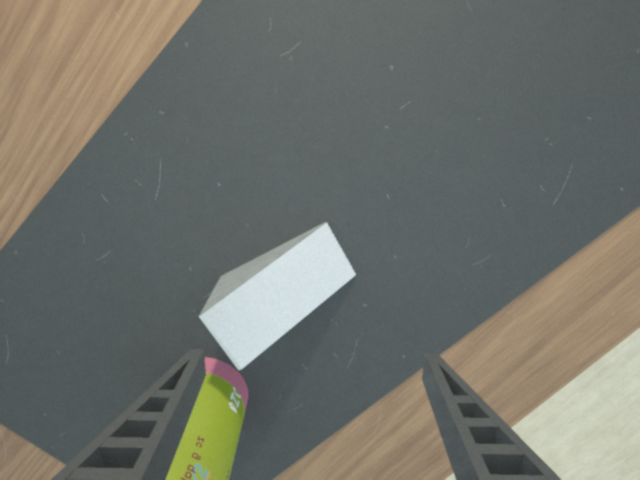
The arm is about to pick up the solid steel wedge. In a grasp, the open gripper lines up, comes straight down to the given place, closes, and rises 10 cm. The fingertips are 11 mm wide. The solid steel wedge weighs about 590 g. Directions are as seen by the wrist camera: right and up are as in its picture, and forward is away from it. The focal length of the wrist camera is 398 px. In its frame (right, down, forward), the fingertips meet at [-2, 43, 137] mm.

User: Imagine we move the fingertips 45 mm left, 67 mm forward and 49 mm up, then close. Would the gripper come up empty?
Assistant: Yes

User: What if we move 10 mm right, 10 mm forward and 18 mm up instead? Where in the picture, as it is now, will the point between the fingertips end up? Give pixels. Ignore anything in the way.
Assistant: [342, 307]

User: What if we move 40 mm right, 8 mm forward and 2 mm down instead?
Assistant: [425, 364]

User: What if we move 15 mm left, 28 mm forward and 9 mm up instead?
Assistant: [278, 320]

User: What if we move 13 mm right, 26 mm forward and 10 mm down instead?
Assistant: [347, 369]

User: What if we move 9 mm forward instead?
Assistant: [314, 357]

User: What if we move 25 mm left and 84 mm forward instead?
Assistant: [270, 317]

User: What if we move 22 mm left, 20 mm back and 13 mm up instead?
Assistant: [238, 340]

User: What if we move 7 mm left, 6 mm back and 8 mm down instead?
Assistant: [292, 396]
